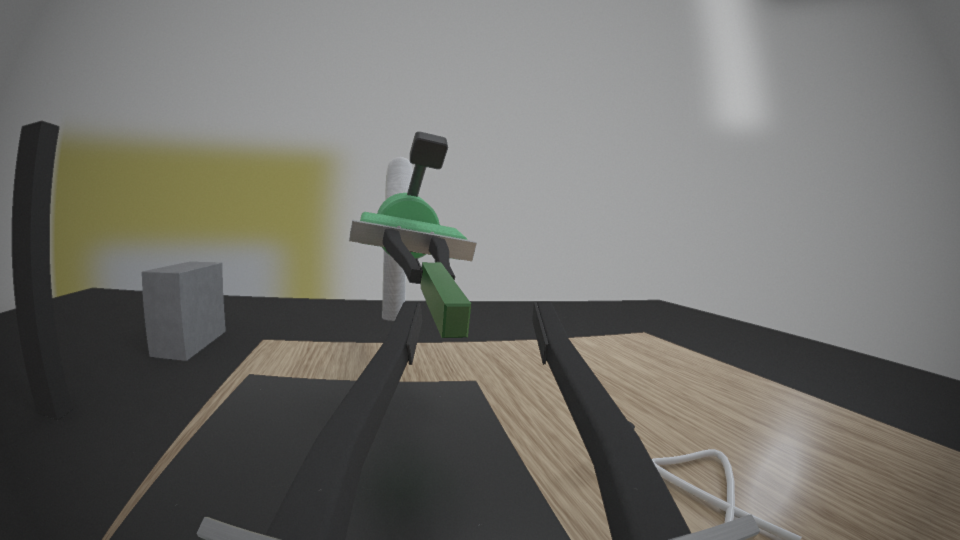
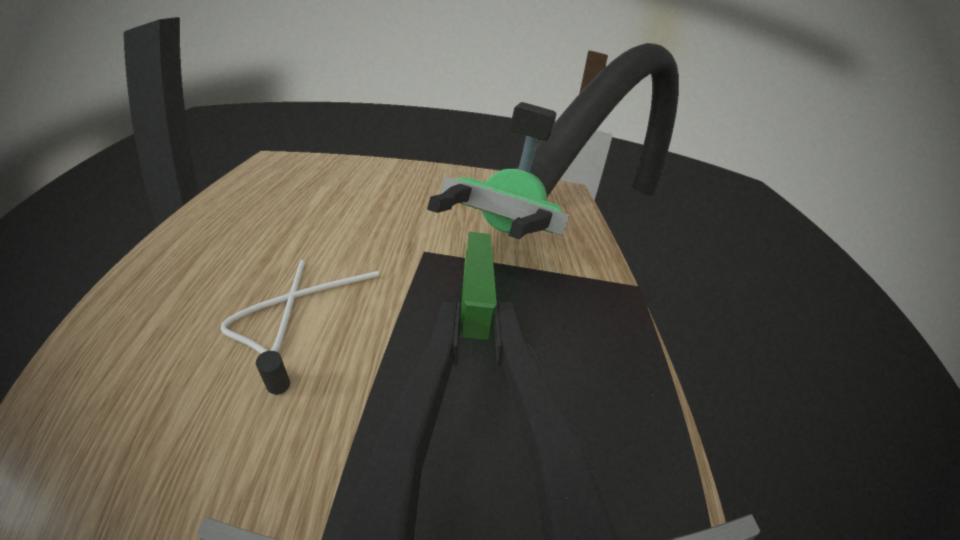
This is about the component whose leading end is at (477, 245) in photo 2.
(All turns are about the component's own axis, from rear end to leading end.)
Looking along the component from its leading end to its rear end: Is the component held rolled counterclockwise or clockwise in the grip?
Counterclockwise

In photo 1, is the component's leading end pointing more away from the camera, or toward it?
Toward

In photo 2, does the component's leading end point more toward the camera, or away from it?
Away

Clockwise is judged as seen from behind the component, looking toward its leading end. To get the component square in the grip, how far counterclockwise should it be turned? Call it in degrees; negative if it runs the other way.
+7
